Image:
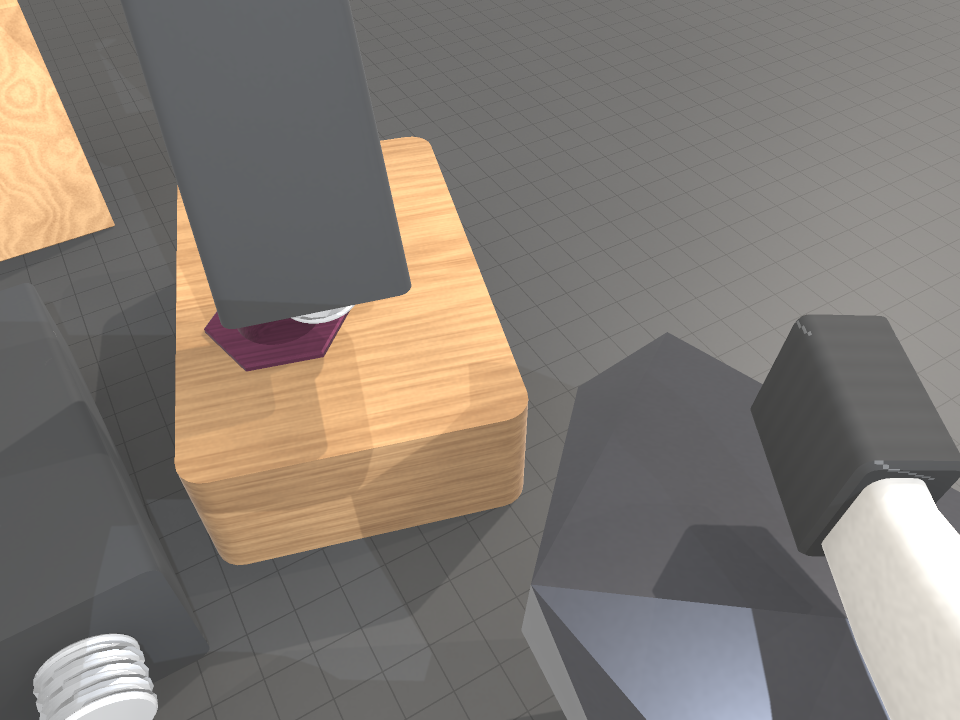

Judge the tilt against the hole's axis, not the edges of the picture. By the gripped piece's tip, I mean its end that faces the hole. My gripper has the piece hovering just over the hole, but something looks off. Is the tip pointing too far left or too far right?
Too far right.
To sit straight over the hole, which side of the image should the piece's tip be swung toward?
Left
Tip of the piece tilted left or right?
Right
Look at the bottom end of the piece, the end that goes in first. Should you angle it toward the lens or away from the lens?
toward
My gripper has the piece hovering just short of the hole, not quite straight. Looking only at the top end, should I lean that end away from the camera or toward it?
Away from the camera.
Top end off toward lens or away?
toward
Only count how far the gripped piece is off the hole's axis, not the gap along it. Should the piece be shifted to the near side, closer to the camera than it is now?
No
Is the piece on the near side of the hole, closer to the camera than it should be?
Yes
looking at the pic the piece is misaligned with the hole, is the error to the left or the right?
to the right
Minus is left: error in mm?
8.7 mm
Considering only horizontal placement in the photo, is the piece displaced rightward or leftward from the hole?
It's displaced rightward.
